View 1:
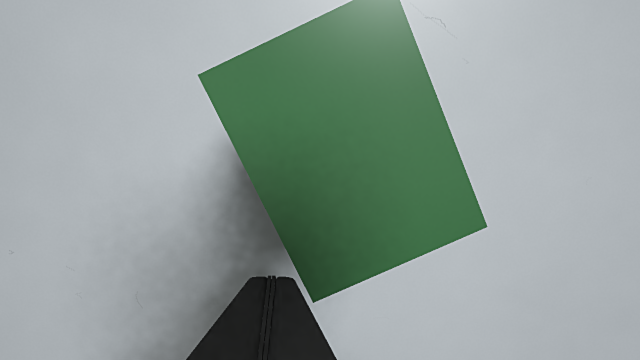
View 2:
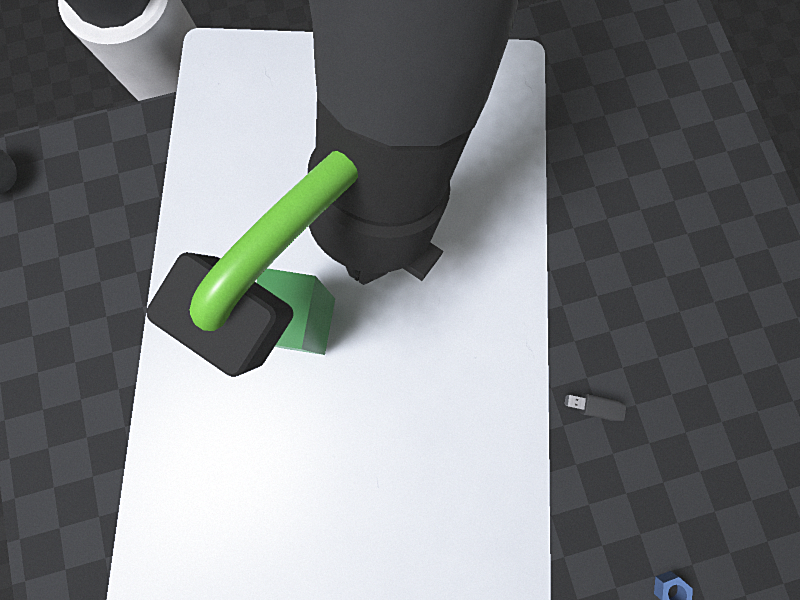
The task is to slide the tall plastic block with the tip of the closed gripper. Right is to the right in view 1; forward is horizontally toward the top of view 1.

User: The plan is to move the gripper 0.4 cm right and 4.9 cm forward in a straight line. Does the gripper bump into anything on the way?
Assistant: Yes
